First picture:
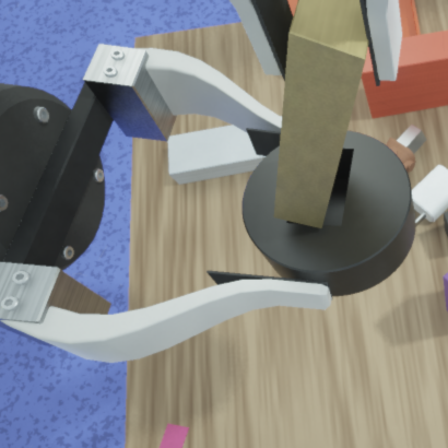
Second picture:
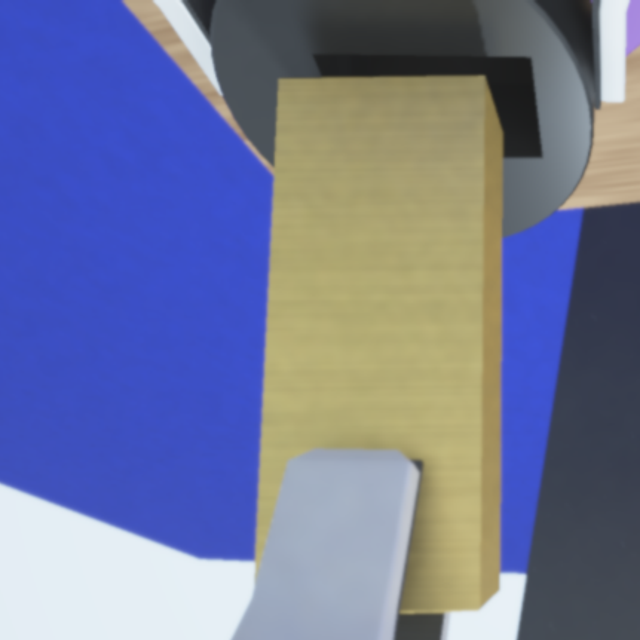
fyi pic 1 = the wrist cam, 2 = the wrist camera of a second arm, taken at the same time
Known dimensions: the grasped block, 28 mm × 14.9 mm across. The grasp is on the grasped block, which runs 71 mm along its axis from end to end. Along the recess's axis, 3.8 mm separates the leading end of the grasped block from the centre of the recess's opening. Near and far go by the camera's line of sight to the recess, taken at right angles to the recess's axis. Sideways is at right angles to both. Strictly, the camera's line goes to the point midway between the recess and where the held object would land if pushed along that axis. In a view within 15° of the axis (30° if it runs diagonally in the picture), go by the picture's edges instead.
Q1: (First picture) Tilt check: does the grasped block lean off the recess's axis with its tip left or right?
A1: left
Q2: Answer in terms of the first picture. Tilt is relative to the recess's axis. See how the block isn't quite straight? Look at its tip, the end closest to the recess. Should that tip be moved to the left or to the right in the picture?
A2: Right
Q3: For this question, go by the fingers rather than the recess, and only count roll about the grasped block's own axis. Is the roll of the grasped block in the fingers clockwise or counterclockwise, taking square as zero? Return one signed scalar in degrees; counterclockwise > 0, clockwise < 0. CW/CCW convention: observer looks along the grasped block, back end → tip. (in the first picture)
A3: 0.4
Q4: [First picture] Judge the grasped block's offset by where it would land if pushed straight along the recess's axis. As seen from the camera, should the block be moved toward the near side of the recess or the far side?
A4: far
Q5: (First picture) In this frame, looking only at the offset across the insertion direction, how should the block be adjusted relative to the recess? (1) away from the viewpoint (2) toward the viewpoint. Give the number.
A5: 1
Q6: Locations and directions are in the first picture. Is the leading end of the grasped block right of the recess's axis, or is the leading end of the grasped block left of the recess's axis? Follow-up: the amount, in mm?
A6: left, 5.2 mm
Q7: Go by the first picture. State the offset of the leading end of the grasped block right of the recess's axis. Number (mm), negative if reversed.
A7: -5.2
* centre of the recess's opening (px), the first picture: (321, 184)
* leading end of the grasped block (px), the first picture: (305, 187)
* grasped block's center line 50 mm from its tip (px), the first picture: (325, 74)
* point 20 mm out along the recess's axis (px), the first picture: (304, 146)
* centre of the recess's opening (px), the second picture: (436, 110)
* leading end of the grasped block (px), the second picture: (399, 106)
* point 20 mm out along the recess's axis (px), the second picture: (416, 206)
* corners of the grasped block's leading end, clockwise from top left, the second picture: (278, 76), (484, 74), (502, 131), (325, 134)
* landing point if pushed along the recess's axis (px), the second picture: (403, 89)
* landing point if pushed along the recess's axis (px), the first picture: (308, 194)
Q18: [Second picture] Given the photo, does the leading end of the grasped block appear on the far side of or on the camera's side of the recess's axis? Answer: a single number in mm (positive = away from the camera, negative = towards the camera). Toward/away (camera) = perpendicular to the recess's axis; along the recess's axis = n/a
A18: -1.6
